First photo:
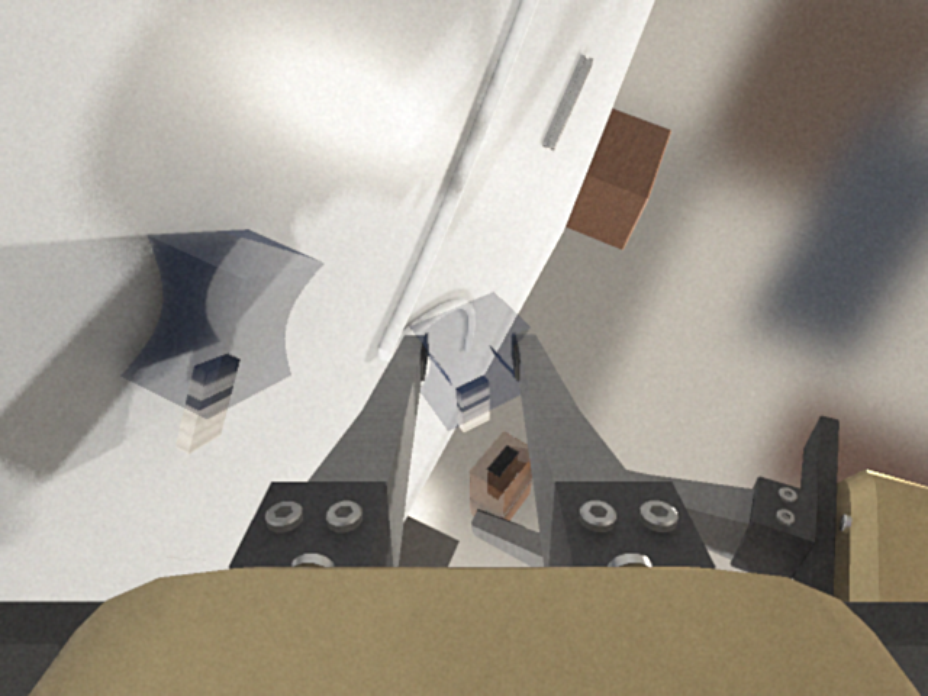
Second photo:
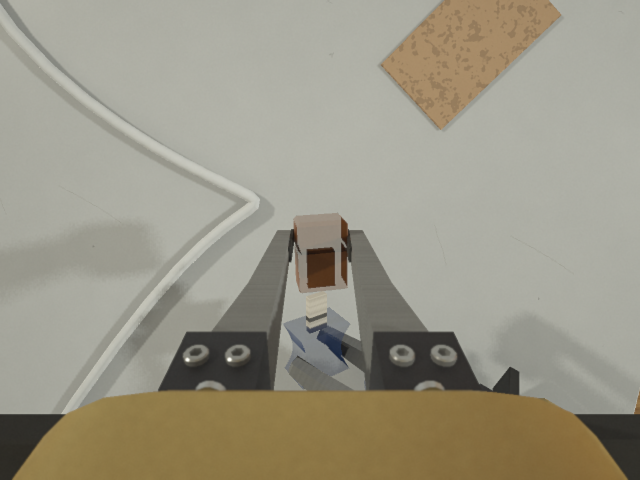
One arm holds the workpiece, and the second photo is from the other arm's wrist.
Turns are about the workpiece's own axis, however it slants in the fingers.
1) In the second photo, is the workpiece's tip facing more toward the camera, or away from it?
Toward

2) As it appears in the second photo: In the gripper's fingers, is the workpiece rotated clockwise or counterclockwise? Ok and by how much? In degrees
Clockwise, 31 deg
